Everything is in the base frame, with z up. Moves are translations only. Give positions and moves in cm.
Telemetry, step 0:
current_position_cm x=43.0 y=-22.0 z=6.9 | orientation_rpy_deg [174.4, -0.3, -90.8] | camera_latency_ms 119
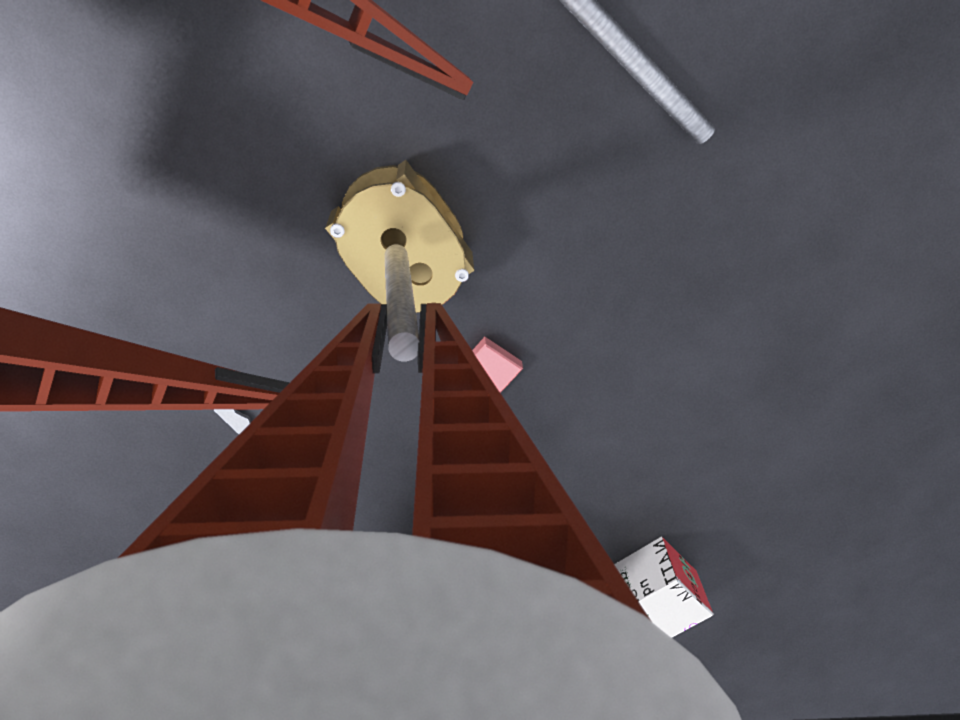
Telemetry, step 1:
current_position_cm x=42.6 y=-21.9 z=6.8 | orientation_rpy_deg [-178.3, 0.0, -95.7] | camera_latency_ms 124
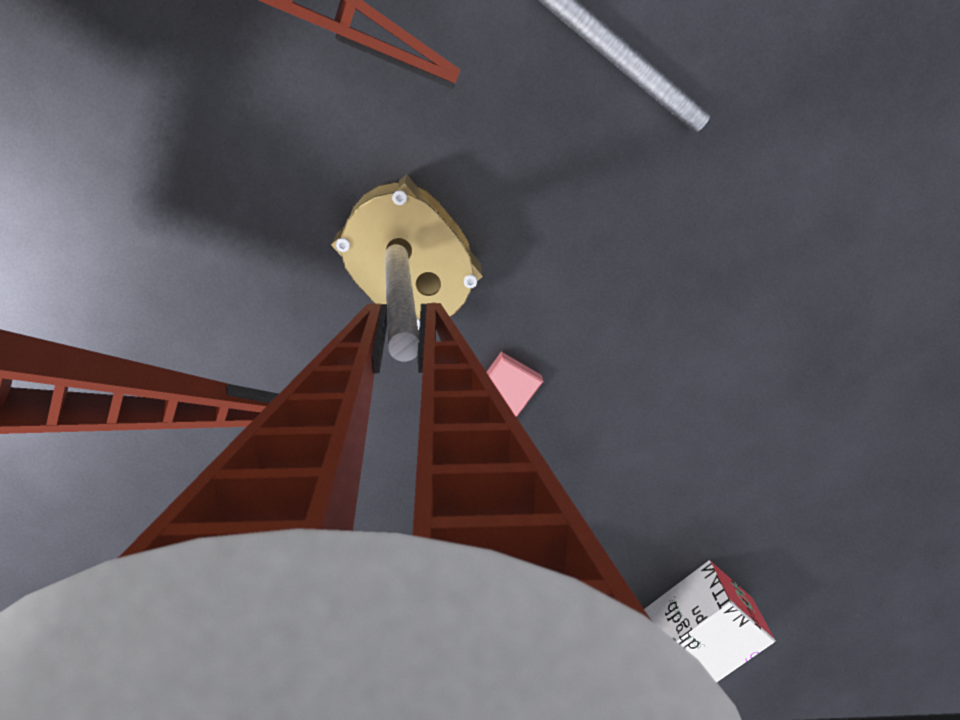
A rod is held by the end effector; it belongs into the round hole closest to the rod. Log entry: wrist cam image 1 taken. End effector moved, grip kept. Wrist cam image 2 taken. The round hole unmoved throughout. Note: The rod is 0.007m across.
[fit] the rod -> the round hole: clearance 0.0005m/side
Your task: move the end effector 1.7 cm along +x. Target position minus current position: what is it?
x=1.7 y=0.0 z=0.0
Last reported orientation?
[-178.3, 0.0, -95.7]
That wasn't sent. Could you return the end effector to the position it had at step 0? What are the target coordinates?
x=43.0 y=-22.0 z=6.9
